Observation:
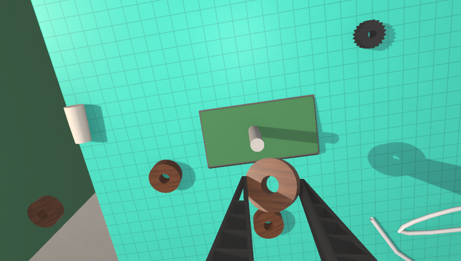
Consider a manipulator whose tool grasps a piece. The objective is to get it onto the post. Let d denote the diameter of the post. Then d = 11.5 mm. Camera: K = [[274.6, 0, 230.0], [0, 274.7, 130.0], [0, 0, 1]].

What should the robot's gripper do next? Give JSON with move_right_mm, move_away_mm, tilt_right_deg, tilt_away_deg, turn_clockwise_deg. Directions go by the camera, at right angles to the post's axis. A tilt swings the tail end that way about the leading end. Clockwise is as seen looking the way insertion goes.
{"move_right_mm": -4.3, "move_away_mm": -19.9, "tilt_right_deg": 16, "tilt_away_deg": 22, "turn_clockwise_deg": 0}
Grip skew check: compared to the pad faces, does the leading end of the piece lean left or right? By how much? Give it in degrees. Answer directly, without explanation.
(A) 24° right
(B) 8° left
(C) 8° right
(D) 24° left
A
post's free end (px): [257, 145]
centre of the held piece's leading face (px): [274, 183]
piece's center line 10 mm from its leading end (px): [271, 184]
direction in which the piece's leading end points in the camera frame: [0.40, 0.11, 0.91]
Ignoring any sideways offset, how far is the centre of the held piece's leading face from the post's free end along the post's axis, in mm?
Hard to tell from nearly end-on: about 23 to 47 mm. A look from the side would settle it.
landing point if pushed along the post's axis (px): [269, 165]
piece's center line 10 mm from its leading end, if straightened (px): [276, 189]
